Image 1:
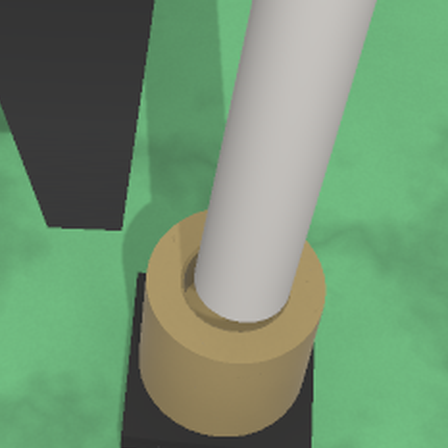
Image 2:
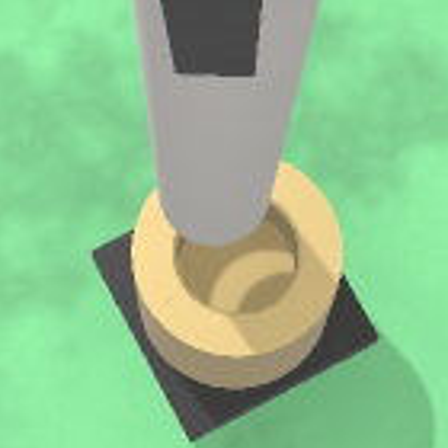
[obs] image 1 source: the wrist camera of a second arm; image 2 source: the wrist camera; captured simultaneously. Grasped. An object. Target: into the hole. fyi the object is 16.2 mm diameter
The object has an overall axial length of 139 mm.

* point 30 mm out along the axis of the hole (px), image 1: [253, 190]
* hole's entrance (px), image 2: [237, 251]
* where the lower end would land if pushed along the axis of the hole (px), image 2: [213, 212]
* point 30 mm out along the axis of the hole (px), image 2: [241, 199]
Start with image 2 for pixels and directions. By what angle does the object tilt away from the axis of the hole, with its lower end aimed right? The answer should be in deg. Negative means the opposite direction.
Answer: 0
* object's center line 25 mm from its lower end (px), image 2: [216, 158]
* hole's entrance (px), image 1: [235, 283]
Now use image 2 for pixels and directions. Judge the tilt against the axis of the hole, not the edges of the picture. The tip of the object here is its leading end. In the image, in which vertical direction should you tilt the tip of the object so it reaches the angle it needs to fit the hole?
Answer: Down
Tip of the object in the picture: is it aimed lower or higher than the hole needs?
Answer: higher
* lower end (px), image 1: [242, 281]
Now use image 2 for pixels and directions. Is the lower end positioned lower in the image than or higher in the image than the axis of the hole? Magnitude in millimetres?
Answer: 6.0 mm higher
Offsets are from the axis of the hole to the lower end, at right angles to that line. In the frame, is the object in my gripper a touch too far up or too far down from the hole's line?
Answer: up
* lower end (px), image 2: [214, 190]
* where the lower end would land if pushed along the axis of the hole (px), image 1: [235, 317]
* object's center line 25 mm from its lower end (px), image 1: [265, 189]
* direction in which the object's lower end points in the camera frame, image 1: [-0.08, 0.63, 0.78]
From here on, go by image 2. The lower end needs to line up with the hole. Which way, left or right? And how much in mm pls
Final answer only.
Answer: 3.5 mm right
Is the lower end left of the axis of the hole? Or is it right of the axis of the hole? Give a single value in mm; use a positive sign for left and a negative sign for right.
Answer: 3.5
